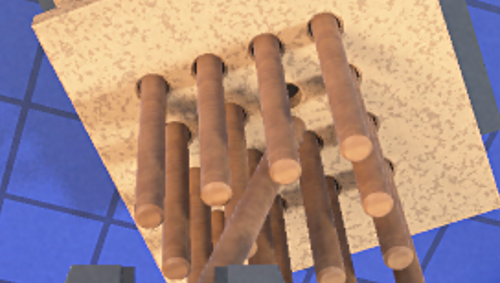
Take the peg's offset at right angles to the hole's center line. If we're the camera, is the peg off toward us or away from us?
toward us

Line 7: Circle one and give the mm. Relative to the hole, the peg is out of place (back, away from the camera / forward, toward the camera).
Forward, toward the camera, 2.5 mm

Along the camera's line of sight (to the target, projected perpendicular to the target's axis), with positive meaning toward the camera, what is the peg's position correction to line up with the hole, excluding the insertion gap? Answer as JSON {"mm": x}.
{"mm": -2.5}

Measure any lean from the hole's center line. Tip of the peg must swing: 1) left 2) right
1

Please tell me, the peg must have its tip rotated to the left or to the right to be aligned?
To the left.

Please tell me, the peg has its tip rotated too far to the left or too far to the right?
Too far to the right.

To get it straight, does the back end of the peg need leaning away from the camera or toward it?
Away from the camera

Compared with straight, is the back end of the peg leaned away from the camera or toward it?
Toward the camera
